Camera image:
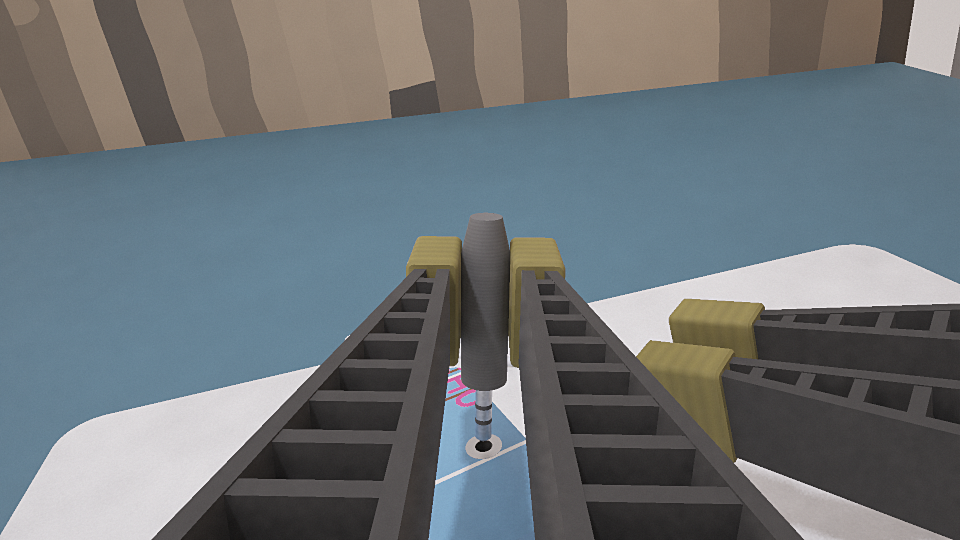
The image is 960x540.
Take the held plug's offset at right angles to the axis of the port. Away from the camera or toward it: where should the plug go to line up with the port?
Away from it

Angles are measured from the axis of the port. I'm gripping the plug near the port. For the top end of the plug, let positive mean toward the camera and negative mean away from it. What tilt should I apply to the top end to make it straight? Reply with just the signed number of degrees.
5

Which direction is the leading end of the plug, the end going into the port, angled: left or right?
left

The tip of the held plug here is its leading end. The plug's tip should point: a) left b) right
b
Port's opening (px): (483, 446)
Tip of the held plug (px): (483, 437)
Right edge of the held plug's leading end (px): (488, 437)
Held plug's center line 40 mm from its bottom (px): (485, 258)
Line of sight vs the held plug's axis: 56°
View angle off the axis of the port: 49°
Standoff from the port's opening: 3.1 mm
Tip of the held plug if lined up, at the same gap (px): (481, 434)
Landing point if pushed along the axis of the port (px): (485, 449)
